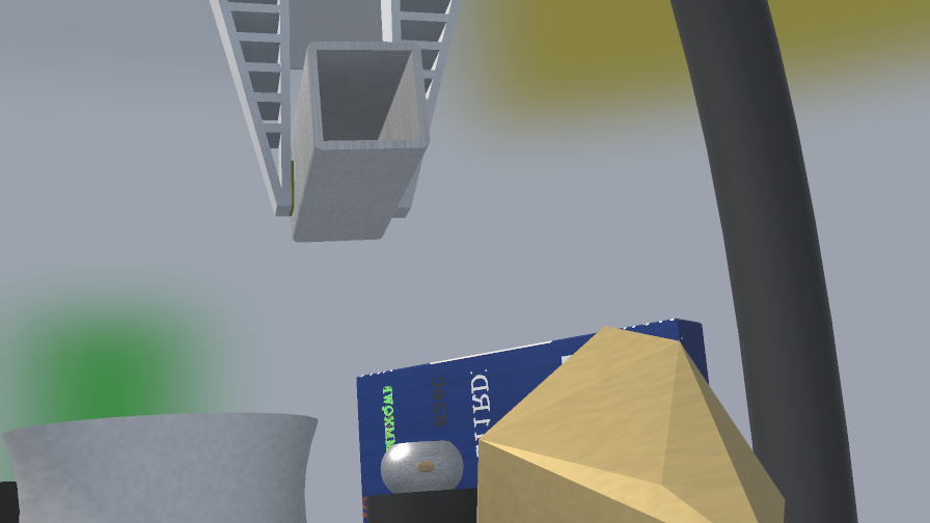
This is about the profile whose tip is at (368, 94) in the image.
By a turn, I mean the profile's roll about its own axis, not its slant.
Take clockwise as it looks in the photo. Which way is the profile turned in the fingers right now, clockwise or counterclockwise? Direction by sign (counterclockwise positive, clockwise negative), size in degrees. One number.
3

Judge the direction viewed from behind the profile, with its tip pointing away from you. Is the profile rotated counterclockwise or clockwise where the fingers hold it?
clockwise
